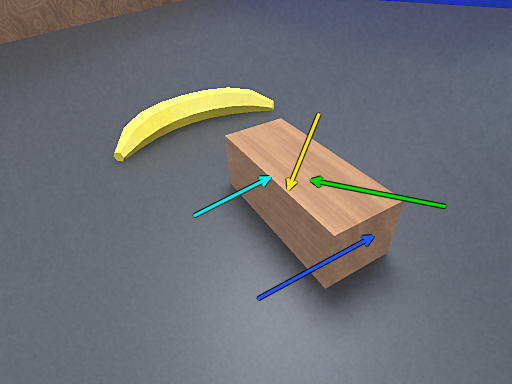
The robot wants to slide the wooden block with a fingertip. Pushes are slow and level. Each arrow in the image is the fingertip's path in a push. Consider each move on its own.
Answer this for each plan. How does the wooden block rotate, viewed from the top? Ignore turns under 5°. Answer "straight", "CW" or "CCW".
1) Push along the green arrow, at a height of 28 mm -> CW
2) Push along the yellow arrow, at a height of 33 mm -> CCW
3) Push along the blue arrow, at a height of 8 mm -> CCW
